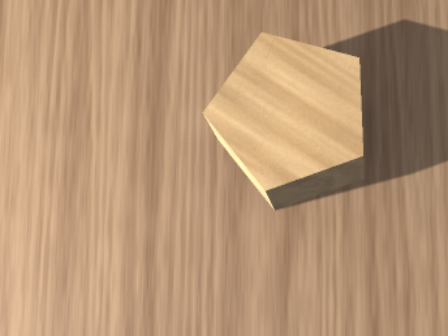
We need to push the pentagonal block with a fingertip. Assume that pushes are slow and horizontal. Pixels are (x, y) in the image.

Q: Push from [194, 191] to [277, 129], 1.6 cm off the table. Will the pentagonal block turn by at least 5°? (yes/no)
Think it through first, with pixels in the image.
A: In the image, it goes mostly right.
The center of mass is at [294, 123]. Projected to the push's height, it's at [292, 115].
The push's line passes through the center of mass.
Pushing right, through the center of mass, slides it with almost no turn.
Answer: no
